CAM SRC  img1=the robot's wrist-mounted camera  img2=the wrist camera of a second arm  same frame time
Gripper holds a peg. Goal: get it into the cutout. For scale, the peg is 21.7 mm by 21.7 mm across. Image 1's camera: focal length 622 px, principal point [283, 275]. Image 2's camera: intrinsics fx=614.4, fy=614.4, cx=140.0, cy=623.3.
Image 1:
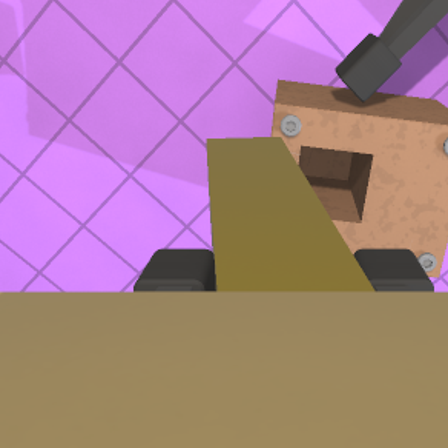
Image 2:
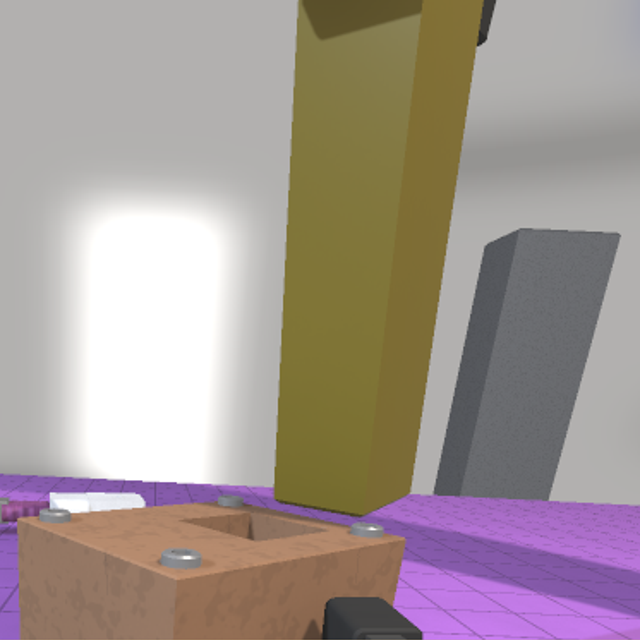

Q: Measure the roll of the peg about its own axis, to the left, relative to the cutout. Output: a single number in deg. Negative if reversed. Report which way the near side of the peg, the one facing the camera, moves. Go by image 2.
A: -7
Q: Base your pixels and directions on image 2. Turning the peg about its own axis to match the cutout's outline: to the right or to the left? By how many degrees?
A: left, 7°
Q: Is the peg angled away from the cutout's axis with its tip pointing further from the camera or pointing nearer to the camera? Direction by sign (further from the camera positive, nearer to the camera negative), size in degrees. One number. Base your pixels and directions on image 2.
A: 7
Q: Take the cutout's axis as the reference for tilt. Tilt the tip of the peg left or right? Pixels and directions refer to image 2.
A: Left
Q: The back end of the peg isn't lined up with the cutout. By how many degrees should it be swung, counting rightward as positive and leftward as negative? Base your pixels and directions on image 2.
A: +4°
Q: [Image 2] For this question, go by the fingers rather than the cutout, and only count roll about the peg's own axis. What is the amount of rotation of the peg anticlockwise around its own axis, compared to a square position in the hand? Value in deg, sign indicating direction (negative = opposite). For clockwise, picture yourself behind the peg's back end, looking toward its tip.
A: 0
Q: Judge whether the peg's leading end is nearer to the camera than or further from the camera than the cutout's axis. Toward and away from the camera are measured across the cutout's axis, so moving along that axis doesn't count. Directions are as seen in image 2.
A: further
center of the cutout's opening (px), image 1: [331, 185]
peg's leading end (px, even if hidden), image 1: [244, 173]
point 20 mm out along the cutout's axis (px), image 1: [336, 206]
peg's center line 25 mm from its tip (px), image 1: [251, 197]
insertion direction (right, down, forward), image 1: [0.01, -0.42, 0.91]
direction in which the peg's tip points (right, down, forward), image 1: [-0.13, -0.40, 0.91]
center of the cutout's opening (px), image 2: [253, 525]
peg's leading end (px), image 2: [341, 500]
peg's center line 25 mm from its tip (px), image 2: [352, 382]
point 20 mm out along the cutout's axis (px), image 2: [264, 422]
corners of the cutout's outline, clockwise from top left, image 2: [177, 520], [250, 512], [331, 530], [256, 541]
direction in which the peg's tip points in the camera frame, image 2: [0.05, 0.90, 0.44]
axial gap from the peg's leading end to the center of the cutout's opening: 3.8 mm
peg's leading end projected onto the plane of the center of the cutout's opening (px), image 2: [338, 516]
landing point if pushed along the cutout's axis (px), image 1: [245, 170]
